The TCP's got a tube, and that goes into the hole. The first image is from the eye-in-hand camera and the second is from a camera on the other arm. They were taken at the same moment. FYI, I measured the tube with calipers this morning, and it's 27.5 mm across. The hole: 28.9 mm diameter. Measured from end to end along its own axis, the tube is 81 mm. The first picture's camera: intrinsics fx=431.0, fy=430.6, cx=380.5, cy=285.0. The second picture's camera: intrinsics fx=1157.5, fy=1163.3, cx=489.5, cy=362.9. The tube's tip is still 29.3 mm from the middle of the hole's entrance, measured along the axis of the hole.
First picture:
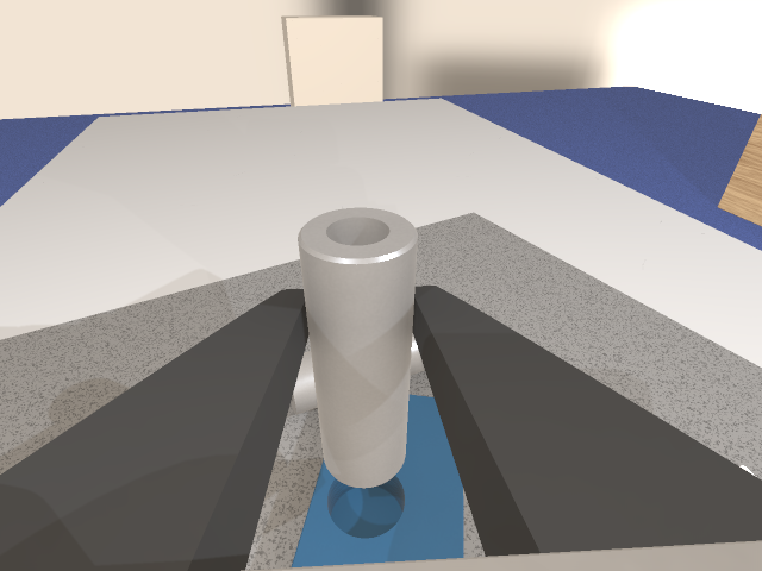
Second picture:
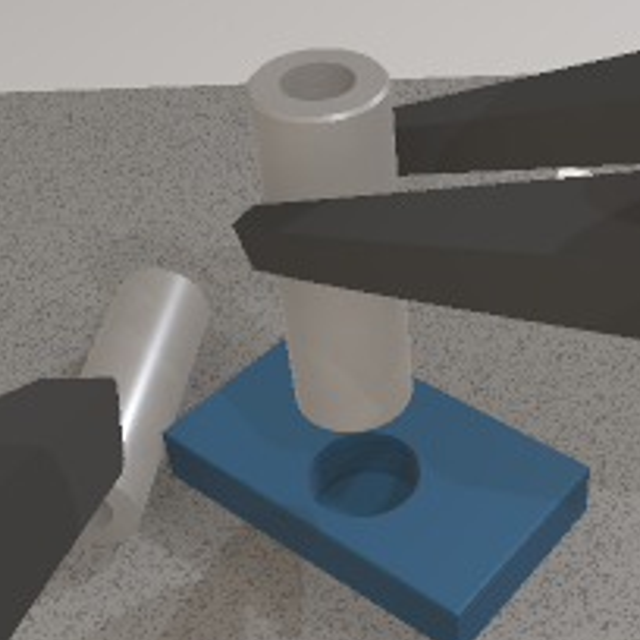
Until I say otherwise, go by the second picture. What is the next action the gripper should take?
It's lined up and straight, so guide it straight in.
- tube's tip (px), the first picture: (364, 449)
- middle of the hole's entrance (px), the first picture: (366, 497)
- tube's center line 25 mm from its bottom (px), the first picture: (363, 397)
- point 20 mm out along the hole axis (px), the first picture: (365, 465)
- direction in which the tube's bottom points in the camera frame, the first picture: [0.00, 0.83, 0.56]
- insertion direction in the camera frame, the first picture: [0.00, 0.83, 0.56]
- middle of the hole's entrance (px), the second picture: (364, 473)
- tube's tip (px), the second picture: (354, 390)
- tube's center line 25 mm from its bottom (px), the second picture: (344, 308)
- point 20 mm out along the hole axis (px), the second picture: (357, 417)
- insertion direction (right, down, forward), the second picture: [0.01, 0.74, 0.68]
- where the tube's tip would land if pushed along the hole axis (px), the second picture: (364, 473)
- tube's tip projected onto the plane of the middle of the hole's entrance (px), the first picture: (365, 498)
